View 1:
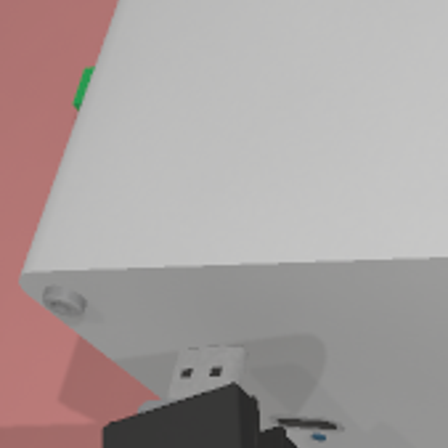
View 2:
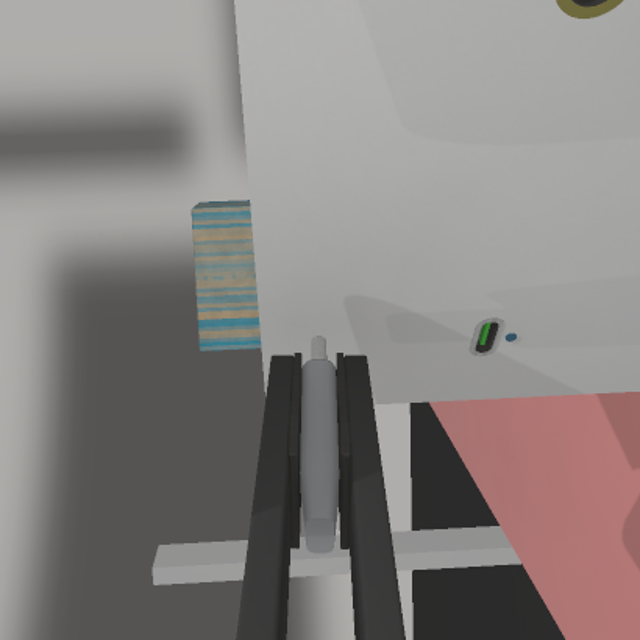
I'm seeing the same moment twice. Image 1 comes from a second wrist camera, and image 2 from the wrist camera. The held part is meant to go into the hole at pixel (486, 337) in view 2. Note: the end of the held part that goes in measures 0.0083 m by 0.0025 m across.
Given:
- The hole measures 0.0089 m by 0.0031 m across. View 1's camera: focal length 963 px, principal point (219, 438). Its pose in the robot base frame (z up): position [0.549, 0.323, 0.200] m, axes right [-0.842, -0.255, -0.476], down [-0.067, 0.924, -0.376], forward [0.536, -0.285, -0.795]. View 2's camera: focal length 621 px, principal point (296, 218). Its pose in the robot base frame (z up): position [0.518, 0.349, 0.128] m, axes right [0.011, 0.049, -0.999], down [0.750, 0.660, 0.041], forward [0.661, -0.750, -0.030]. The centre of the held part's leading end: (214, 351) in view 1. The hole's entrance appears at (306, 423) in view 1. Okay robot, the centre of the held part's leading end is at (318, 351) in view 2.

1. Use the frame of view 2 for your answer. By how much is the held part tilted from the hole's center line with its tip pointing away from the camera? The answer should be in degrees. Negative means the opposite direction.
+5.2
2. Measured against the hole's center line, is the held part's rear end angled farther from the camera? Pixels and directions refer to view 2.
no
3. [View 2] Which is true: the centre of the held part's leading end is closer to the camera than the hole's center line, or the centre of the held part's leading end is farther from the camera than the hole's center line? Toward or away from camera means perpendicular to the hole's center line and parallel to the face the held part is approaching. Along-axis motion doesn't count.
closer
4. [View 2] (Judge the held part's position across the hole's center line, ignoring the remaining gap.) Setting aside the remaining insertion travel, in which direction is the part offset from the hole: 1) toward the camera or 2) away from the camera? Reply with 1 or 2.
1
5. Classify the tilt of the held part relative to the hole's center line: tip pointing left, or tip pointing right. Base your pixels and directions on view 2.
right
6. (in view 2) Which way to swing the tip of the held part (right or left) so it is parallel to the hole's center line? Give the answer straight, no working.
left
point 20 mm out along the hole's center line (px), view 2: (522, 439)
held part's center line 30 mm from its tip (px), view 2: (319, 527)
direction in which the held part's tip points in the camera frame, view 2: [0.02, -0.60, 0.80]
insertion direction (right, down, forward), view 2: [-0.05, -0.66, 0.75]
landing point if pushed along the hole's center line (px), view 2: (316, 330)
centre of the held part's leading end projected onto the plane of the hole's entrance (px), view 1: (224, 314)
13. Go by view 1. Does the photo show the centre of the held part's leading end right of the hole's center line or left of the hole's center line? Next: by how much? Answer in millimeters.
left, 12.8 mm
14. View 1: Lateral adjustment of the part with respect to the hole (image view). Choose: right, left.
Right
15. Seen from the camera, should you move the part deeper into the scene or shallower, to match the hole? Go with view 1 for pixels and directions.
Deeper
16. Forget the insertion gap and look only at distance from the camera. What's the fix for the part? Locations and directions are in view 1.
Move it away from the camera.
